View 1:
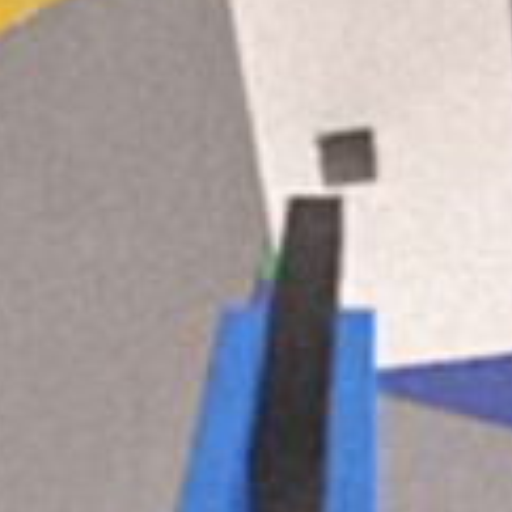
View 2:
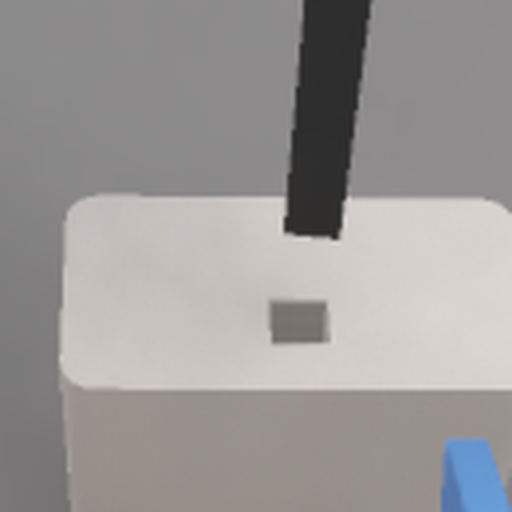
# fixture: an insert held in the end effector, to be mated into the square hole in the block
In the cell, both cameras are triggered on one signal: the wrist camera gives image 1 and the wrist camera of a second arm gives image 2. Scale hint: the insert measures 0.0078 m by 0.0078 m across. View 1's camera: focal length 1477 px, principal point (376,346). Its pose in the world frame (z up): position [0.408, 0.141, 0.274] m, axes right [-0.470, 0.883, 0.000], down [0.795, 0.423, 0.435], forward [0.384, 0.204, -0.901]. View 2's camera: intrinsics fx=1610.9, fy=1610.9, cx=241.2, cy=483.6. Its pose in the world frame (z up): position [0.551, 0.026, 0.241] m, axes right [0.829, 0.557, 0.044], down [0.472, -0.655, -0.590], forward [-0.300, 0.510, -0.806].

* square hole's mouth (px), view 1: (347,159)
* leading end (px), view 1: (316,221)
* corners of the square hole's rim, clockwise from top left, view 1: (313,134), (372,127), (380,182), (322,190)
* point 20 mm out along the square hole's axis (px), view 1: (344,204)
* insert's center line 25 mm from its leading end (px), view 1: (309,295)
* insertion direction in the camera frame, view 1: [0.00, -0.43, 0.90]
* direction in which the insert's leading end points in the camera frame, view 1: [0.00, -0.43, 0.90]
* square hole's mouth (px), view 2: (299,321)
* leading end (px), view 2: (313,217)
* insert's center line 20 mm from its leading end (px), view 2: (326,102)
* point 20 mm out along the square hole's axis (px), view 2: (310,226)
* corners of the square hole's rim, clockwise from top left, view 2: (269,299), (327,300), (331,344), (271,343)
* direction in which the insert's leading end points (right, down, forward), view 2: [-0.04, 0.59, 0.81]
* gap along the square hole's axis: 25.5 mm
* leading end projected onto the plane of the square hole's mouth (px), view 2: (300,340)
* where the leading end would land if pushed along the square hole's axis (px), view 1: (322,161)
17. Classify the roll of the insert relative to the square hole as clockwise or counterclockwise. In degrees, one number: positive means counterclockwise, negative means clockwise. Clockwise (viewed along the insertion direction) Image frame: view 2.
-8
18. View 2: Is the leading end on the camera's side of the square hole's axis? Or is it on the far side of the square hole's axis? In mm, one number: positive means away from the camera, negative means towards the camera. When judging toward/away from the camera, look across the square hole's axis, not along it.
-3.7
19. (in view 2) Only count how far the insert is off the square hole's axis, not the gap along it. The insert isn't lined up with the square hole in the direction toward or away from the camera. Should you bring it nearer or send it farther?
Farther
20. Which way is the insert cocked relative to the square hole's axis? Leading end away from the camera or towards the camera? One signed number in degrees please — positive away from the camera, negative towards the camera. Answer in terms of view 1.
0
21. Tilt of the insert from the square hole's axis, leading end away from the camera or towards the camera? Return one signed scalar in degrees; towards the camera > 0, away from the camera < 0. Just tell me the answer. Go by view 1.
0
